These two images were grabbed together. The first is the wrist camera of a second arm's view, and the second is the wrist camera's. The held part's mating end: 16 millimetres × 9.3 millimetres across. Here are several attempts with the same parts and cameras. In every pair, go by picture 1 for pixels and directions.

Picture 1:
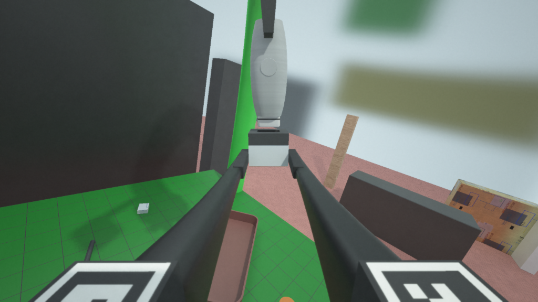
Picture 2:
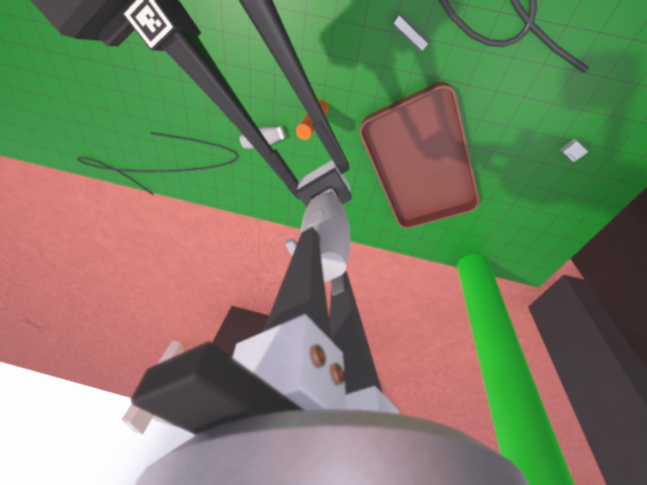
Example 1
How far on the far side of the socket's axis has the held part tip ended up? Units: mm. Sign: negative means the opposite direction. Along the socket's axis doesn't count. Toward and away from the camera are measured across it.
0.1

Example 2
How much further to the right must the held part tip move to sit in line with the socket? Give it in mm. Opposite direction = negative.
-0.1

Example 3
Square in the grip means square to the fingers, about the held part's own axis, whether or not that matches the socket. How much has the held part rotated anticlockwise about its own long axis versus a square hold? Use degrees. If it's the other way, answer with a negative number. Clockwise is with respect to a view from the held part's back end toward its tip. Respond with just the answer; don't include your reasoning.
0

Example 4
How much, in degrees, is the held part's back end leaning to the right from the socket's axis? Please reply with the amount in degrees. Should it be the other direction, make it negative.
0

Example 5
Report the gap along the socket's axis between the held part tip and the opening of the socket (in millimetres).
3.6

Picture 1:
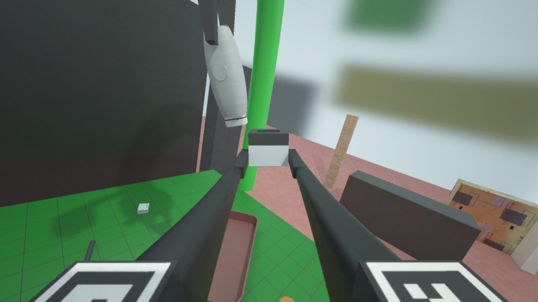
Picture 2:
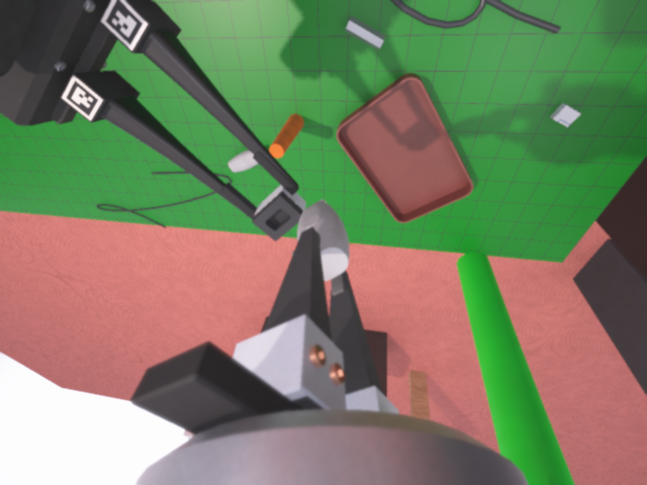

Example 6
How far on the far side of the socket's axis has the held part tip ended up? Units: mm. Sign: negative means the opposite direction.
12.8

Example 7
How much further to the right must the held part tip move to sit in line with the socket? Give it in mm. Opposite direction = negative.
23.7

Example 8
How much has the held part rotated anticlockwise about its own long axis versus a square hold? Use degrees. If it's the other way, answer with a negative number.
0

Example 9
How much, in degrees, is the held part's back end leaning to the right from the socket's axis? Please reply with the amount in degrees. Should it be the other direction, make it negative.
-9

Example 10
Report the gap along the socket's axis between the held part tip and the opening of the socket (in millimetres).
2.9
